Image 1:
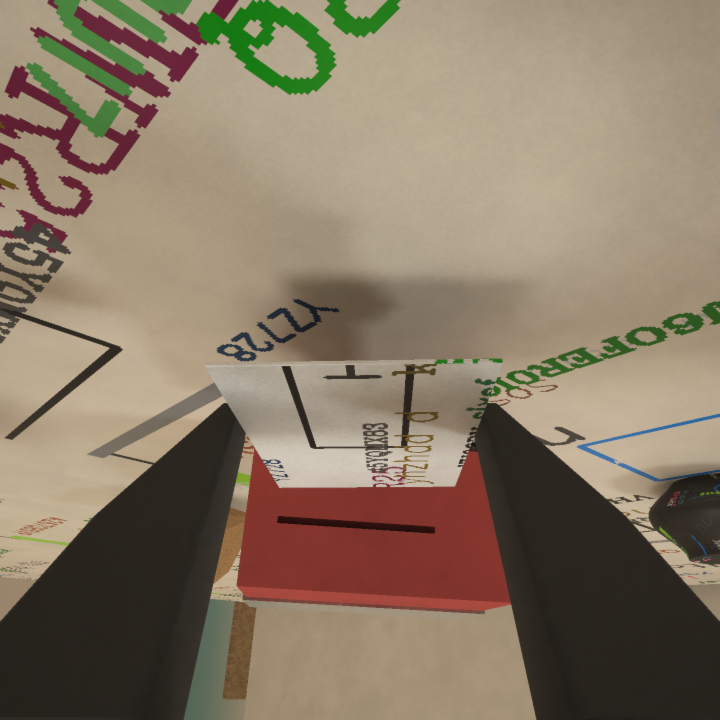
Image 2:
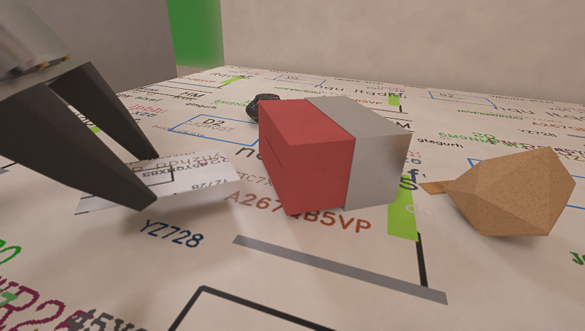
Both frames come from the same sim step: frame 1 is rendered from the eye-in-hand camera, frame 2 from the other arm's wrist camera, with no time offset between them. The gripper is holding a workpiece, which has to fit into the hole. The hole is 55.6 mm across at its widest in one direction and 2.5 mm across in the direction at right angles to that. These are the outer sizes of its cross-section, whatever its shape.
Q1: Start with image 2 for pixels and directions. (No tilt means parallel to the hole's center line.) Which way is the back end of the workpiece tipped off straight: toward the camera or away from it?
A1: The back end is tipped toward the camera.
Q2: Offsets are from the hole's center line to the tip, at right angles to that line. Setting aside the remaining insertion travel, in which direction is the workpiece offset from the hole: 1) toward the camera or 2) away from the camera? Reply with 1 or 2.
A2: 2
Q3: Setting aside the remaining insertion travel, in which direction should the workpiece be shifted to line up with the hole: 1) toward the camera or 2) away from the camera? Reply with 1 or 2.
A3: 1
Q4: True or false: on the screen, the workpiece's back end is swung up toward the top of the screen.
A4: False
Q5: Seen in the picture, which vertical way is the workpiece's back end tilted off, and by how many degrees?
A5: Down, 4°
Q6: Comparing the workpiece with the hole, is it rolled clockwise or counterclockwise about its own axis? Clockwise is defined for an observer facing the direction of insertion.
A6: Counterclockwise
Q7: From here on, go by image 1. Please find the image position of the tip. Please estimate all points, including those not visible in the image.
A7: [366, 485]
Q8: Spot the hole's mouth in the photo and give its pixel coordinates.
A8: [356, 524]
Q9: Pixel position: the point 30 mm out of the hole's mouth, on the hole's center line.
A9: [366, 506]
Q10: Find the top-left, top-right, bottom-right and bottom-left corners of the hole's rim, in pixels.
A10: [277, 515], [435, 526], [435, 533], [277, 523]
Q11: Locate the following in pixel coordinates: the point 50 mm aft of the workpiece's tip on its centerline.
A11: [360, 430]
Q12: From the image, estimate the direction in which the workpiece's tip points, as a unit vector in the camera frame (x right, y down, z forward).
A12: [0.04, 0.45, 0.89]
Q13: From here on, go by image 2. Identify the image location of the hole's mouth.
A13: [273, 150]
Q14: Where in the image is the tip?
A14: [230, 162]
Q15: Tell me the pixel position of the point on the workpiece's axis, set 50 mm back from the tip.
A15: [153, 176]
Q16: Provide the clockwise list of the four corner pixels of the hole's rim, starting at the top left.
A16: [265, 135], [283, 167], [283, 170], [265, 137]
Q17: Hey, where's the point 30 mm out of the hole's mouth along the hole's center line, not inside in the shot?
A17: [231, 154]
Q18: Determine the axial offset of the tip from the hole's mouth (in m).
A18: 0.031 m
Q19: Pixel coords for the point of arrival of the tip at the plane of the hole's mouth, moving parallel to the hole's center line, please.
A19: [273, 158]
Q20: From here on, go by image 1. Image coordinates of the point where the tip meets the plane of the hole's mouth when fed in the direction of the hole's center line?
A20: [357, 507]
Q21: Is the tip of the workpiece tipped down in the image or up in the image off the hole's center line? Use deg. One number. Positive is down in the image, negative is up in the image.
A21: 1
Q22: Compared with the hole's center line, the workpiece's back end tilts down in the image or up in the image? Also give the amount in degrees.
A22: Up, 1°
